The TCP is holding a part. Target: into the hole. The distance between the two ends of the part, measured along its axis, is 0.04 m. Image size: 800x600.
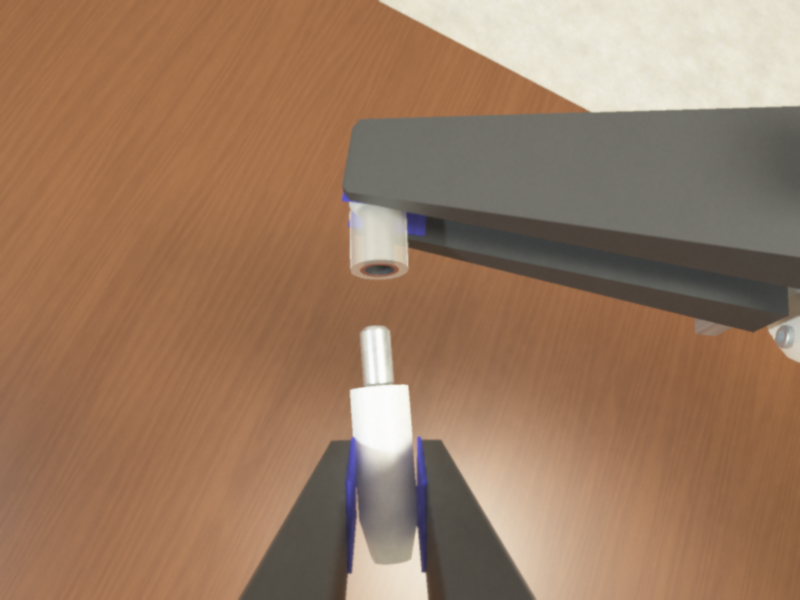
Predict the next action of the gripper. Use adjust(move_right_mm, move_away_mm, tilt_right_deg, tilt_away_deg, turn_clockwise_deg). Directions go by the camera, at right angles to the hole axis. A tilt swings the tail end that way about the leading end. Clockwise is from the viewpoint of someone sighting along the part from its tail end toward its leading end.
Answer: adjust(1.2, 2.8, -3, -6, 0)

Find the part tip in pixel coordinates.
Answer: (374, 327)

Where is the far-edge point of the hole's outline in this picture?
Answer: (379, 275)

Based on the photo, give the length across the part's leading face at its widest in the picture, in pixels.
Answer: 21 px

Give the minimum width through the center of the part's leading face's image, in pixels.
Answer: 3 px

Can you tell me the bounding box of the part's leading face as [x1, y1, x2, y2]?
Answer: [364, 325, 384, 329]

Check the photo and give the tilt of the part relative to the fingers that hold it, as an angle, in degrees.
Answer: 68 deg

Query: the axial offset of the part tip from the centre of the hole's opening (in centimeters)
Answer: 1.22 cm

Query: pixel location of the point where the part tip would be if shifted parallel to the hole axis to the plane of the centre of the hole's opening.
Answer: (373, 264)

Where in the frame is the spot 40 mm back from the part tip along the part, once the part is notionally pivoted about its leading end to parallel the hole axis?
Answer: (380, 563)
